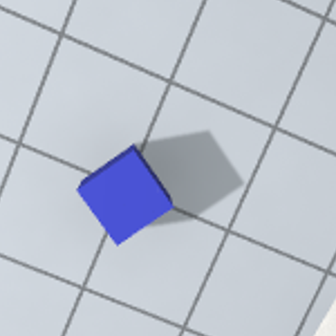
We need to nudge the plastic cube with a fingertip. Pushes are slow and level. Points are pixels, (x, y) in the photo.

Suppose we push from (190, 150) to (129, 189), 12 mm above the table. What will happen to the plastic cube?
It slides along with almost no turn.
